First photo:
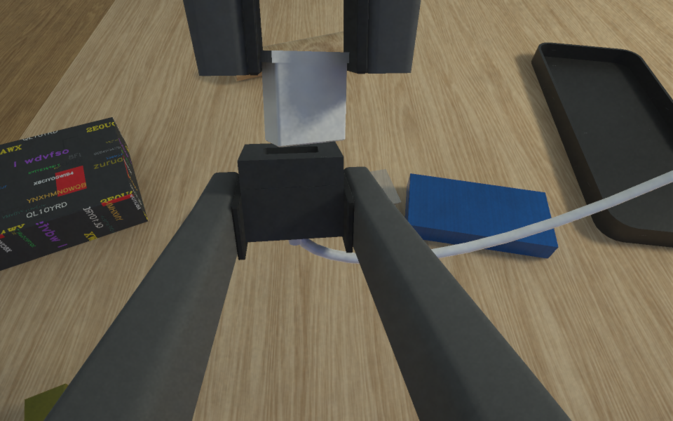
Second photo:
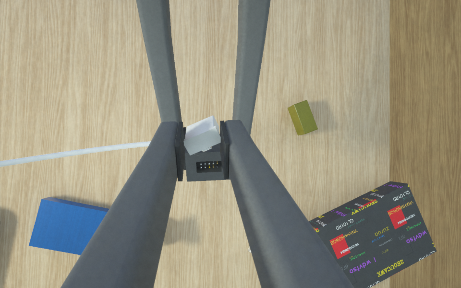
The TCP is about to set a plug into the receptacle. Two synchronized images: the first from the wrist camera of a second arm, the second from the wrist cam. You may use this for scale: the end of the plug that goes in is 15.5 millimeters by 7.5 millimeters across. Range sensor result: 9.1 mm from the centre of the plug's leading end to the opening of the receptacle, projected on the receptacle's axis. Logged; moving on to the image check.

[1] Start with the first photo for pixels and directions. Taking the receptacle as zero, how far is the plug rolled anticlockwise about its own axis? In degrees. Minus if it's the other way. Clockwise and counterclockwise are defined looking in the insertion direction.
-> 24
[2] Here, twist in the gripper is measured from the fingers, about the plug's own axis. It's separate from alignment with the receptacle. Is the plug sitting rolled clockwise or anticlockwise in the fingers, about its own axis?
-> Anticlockwise
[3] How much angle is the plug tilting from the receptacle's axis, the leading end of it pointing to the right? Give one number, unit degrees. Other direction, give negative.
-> -2
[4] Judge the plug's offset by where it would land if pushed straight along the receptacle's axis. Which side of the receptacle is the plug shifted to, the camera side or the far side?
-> The camera side, 30 mm.
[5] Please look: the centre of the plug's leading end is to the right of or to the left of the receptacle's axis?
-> Right
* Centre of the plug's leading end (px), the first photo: (305, 140)
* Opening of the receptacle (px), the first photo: (290, 150)
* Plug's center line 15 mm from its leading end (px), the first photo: (304, 64)
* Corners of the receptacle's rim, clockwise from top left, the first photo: (263, 147), (317, 146), (319, 152), (262, 154)
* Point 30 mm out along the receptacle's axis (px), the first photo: (284, 36)
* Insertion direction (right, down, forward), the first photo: [0.01, 0.93, 0.38]
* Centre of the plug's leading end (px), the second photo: (202, 126)
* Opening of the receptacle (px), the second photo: (209, 166)
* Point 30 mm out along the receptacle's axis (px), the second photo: (211, 198)
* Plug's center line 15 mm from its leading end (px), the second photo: (202, 139)
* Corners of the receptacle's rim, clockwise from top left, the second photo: (195, 161), (222, 160), (222, 171), (196, 172)
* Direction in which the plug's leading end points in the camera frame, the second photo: [-0.08, -0.46, 0.89]
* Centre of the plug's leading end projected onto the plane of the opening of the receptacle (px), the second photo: (202, 120)
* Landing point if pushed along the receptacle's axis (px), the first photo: (307, 181)
